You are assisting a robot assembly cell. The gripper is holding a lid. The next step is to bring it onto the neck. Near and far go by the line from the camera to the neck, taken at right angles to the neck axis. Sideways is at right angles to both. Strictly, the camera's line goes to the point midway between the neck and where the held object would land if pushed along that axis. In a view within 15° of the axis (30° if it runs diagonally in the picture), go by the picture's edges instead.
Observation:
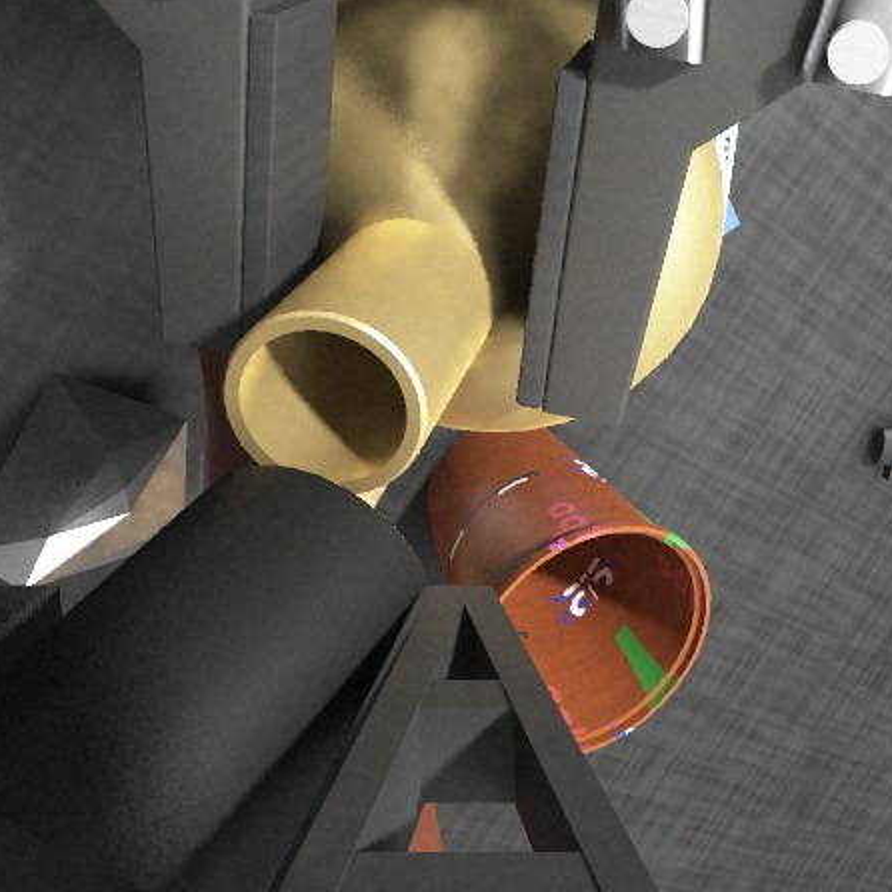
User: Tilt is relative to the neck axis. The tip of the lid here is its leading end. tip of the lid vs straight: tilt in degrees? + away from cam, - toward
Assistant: -12°
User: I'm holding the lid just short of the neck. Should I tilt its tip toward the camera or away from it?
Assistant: Away from the camera.
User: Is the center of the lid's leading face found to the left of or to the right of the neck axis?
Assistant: right
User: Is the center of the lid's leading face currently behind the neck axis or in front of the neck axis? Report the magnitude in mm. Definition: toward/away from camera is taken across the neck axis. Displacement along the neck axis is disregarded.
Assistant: 11 mm behind
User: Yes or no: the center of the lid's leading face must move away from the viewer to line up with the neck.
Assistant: no
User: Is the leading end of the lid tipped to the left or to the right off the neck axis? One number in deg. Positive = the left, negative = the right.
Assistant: -8
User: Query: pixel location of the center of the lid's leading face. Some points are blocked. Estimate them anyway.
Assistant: (317, 580)
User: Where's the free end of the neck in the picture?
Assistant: (322, 407)
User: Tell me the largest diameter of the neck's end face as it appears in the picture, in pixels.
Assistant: 212
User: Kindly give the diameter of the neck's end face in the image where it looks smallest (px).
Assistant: 176
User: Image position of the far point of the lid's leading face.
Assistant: (270, 650)
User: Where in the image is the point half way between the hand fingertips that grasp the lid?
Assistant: (244, 622)
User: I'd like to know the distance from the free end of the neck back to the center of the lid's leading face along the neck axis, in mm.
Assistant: 3
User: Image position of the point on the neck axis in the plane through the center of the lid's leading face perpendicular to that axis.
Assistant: (307, 427)
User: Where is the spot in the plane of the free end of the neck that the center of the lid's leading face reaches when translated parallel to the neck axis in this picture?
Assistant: (332, 557)
